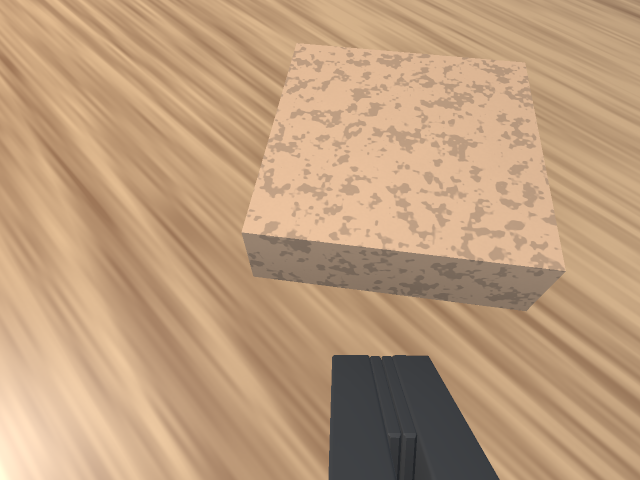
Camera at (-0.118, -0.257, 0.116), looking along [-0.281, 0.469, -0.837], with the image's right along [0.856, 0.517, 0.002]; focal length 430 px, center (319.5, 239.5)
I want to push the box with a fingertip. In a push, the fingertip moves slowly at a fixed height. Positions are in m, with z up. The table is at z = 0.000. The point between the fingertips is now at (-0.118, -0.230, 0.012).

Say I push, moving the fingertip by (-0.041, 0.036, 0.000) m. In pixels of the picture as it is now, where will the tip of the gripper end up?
(311, 219)

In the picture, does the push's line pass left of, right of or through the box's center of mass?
Left of it

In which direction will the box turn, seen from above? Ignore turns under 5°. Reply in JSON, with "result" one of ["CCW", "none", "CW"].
{"result": "CW"}
